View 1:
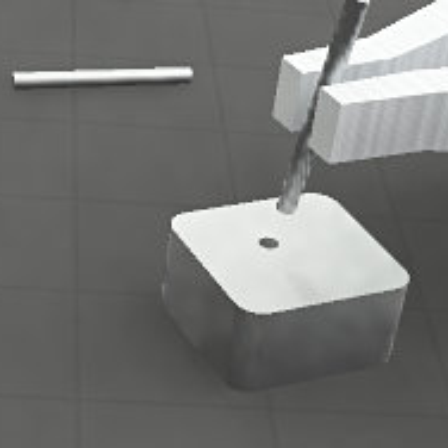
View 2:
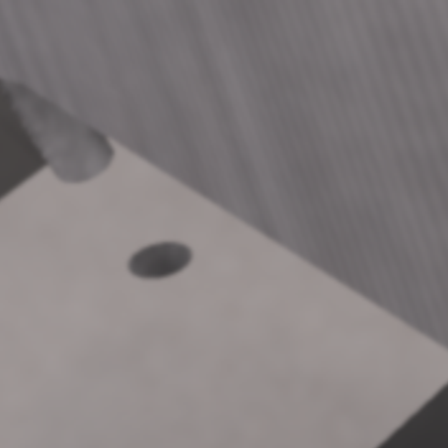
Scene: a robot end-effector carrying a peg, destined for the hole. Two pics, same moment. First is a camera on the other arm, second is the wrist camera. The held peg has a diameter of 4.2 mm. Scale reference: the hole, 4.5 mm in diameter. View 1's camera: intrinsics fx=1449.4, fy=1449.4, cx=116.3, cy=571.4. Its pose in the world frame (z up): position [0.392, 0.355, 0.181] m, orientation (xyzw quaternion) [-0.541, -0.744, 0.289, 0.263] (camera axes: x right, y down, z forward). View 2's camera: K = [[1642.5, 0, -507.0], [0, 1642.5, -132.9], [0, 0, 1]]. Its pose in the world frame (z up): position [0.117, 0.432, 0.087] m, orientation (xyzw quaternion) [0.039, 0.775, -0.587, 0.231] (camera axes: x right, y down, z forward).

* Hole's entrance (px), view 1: (268, 243)
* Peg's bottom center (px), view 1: (285, 207)
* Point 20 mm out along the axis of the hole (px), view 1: (283, 157)
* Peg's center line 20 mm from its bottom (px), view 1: (313, 128)
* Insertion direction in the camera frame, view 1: [-0.08, 0.72, 0.69]
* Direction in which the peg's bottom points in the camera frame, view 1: [-0.17, 0.57, 0.81]
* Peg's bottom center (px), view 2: (84, 161)
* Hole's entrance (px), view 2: (159, 260)
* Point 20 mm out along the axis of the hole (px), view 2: (65, 11)
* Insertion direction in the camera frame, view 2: [0.40, 0.89, 0.20]
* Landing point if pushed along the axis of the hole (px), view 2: (132, 287)
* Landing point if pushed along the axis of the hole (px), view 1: (278, 251)

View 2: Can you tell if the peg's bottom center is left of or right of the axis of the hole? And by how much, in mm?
2 mm left

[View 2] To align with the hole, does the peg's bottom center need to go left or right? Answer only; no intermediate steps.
Right

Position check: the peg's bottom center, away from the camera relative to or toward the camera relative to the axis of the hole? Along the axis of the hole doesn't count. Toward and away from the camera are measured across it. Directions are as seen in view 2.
Toward

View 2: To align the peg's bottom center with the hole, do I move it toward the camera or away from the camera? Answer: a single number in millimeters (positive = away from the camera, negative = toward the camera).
2

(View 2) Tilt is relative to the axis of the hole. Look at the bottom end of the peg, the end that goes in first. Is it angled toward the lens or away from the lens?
away

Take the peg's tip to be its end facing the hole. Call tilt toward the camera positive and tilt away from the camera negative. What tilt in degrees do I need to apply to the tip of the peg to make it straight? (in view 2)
+8°

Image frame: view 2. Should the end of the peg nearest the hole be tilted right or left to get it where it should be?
left

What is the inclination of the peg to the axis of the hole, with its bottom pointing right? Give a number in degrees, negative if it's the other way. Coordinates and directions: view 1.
-7

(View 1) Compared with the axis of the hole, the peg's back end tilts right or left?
Right
